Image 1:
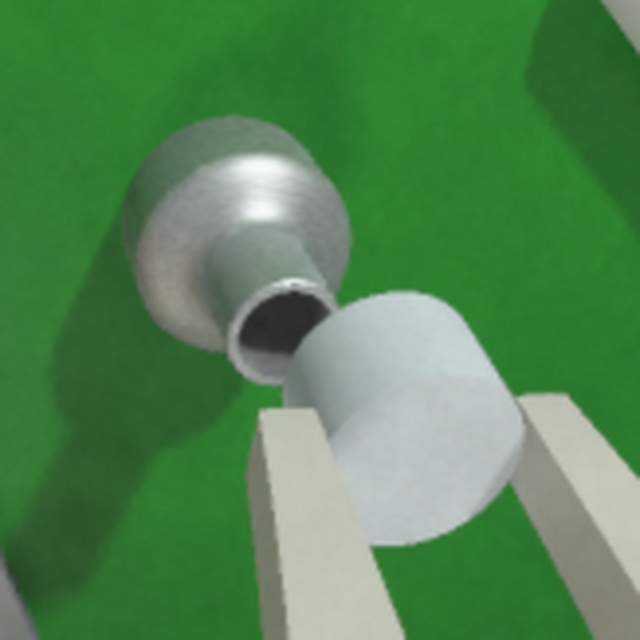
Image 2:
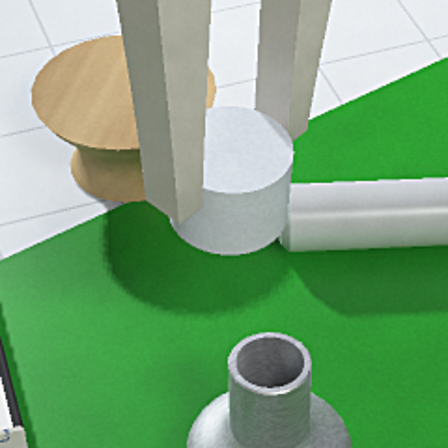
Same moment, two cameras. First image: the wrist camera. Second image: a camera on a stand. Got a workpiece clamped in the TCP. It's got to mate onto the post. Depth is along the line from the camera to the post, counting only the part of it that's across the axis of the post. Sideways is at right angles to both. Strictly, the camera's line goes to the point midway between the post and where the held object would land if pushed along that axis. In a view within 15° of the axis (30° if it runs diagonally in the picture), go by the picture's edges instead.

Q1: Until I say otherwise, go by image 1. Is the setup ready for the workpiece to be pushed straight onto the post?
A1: Not yet. Tilt the workpiece's rear end 3 degrees right and 3 degrees to the near side, pivoting on its leading end. Move the workpiece 7 mm left and 9 mm to the far side. Then guide it straight on.
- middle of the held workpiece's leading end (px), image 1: [378, 376]
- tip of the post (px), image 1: [286, 335]
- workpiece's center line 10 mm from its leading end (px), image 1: [406, 433]
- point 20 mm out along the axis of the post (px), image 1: [328, 417]
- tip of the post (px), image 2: [270, 362]
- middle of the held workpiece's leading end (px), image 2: [227, 212]
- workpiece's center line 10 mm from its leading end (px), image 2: [230, 170]
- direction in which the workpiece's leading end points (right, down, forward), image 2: [-0.06, 0.62, 0.78]
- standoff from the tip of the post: 30 mm
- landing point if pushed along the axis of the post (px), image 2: [230, 330]
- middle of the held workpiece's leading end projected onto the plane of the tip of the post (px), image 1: [305, 258]
